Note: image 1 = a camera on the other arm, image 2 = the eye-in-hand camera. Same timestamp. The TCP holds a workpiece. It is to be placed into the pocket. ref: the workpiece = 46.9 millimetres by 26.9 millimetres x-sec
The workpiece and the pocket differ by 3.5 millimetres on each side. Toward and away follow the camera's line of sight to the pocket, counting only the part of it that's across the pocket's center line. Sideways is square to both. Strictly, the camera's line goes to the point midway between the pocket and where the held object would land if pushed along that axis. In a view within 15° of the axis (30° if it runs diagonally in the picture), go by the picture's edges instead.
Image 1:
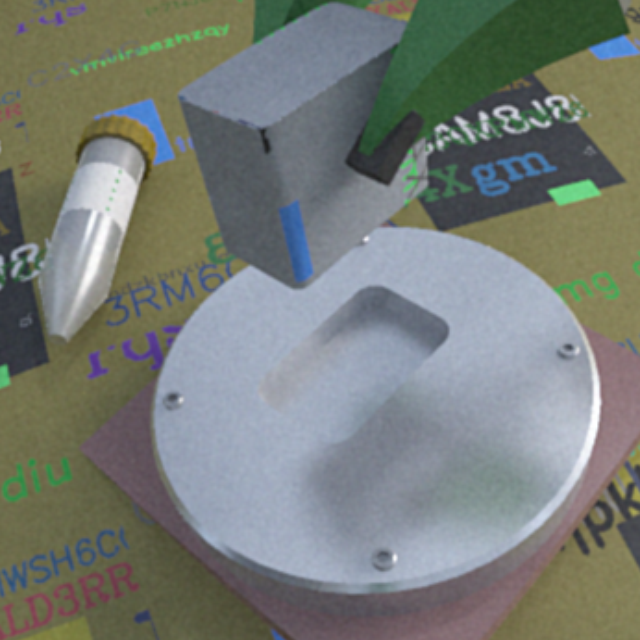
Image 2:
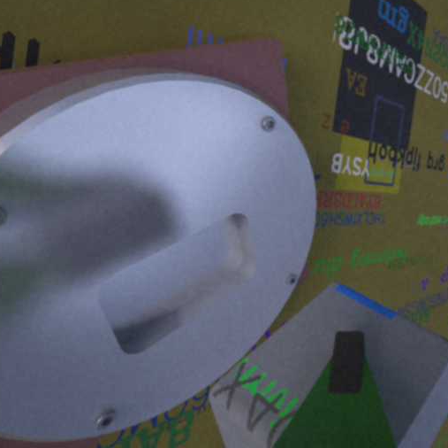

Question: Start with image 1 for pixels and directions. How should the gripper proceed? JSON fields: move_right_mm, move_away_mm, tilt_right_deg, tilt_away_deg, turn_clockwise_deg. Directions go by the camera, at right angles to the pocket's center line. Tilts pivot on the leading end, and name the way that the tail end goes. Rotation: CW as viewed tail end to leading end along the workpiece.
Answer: {"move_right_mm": 0.3, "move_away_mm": -2.0, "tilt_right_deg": 0, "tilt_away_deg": 0, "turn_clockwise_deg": 0}
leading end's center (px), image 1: (328,212)
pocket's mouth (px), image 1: (354,358)
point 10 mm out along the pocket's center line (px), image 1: (350,335)
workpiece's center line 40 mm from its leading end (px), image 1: (302,69)
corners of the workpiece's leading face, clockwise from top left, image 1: (219,247), (351,146), (433,181), (300,294)
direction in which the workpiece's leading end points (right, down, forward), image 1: [0.09, 0.54, 0.84]
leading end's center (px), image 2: (288,357)
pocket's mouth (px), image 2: (191,278)
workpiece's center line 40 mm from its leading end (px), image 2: (403,441)
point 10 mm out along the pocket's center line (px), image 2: (207,289)
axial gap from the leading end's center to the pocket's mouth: 53 mm
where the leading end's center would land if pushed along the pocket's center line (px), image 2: (189,283)
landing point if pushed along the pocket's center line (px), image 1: (352,353)
